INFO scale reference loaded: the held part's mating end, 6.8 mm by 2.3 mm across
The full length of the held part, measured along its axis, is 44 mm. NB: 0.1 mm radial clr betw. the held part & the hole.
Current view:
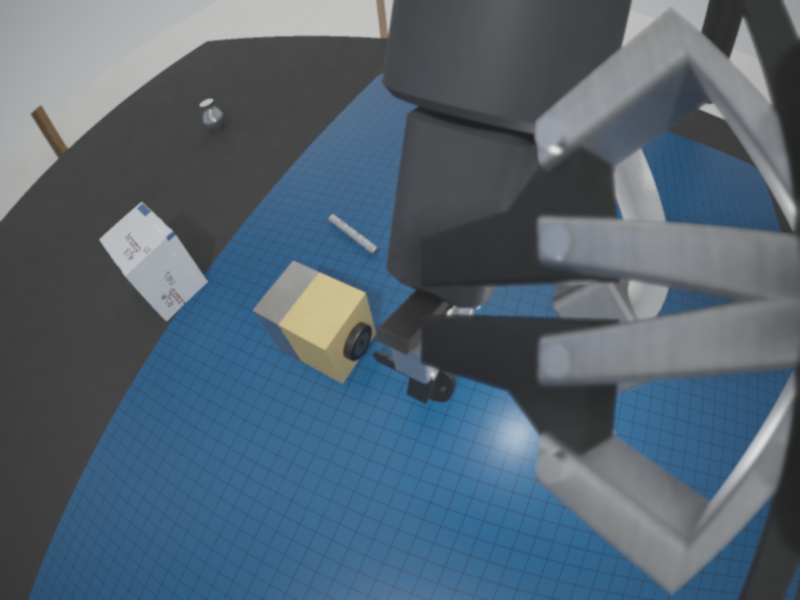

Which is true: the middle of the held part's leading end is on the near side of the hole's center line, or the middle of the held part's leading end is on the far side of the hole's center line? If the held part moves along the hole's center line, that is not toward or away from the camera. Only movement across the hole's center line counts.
far side

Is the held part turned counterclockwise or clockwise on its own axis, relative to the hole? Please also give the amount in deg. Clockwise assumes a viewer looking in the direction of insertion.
Hard to tell from this view: somewhere between 53 degrees clockwise and 18 degrees clockwise. A closer look or another angle would help.

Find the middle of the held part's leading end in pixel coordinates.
(374, 353)

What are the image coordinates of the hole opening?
(361, 343)

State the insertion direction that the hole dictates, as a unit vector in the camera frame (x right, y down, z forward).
[-0.87, -0.38, 0.32]

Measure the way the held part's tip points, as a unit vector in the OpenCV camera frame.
[-0.87, -0.38, 0.32]

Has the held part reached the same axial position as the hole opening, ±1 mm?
no

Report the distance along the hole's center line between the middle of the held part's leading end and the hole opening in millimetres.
6.5 mm

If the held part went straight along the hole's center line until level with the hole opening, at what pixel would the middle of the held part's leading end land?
(363, 348)

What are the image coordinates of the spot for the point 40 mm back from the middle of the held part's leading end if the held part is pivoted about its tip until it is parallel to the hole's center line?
(445, 387)

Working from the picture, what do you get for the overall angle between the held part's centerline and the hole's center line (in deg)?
0 degrees
